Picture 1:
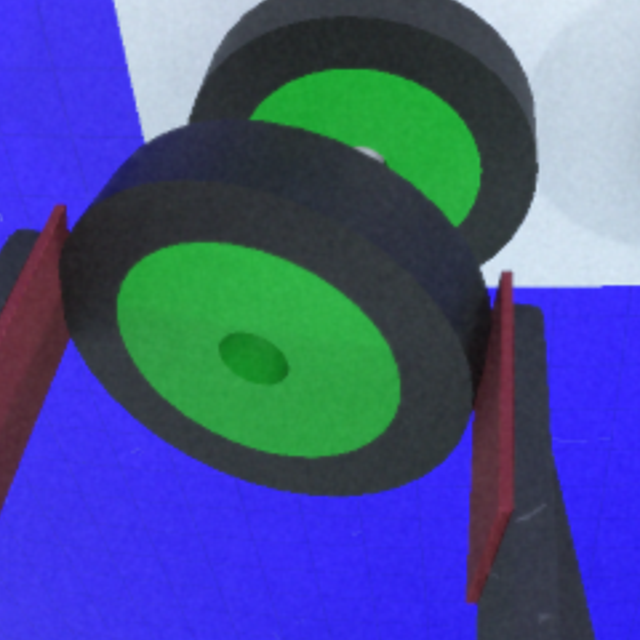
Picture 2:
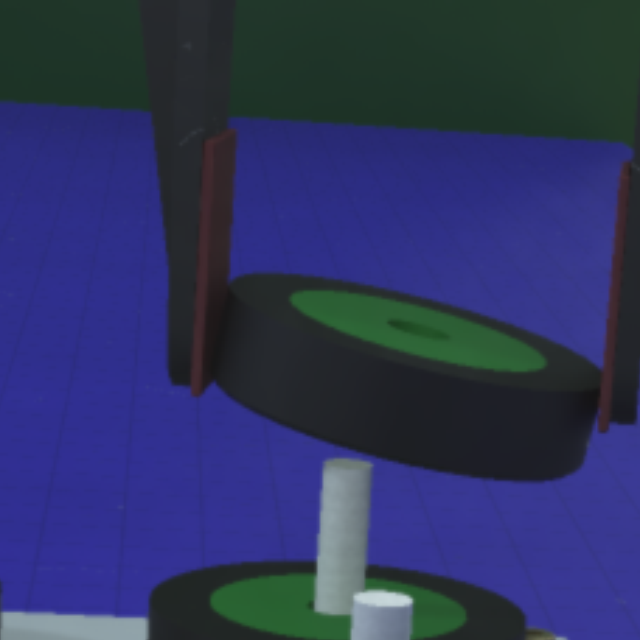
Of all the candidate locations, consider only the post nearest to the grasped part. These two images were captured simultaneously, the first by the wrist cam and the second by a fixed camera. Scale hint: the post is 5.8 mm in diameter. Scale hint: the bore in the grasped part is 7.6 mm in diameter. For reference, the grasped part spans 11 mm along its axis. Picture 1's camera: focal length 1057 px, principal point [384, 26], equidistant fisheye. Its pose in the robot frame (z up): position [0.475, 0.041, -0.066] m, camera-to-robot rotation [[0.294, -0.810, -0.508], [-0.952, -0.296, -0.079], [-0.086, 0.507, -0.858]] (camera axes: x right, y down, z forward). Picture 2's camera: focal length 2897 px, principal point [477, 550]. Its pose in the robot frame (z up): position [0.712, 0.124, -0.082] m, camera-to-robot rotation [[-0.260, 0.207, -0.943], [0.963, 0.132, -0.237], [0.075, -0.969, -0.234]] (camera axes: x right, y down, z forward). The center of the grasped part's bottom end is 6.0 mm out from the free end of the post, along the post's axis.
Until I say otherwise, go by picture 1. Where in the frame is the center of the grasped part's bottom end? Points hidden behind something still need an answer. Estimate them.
[289, 288]
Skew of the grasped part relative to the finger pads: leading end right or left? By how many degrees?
Right, 10.3°
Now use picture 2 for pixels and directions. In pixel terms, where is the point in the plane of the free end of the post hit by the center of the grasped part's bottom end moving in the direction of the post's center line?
[392, 469]
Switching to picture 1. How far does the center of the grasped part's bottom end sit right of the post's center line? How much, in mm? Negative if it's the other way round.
-5.4
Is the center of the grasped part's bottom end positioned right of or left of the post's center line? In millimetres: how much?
Left, 5.4 mm
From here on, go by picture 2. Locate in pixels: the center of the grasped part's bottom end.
[395, 419]
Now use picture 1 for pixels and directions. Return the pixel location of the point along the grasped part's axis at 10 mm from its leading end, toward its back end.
[257, 352]
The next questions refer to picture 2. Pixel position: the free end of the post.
[348, 464]
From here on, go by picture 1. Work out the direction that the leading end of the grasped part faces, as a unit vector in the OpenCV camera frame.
[0.26, -0.47, 0.84]
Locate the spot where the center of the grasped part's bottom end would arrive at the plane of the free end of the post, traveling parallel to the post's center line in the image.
[297, 251]
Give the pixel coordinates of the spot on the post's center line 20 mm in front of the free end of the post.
[320, 401]
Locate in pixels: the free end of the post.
[343, 265]
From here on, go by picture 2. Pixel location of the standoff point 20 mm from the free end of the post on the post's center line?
[359, 296]
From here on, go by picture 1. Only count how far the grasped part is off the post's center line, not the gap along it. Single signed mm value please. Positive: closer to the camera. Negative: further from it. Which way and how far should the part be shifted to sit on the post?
-0.8
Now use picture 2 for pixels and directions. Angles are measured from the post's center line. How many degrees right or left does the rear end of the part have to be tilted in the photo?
10.2° left.
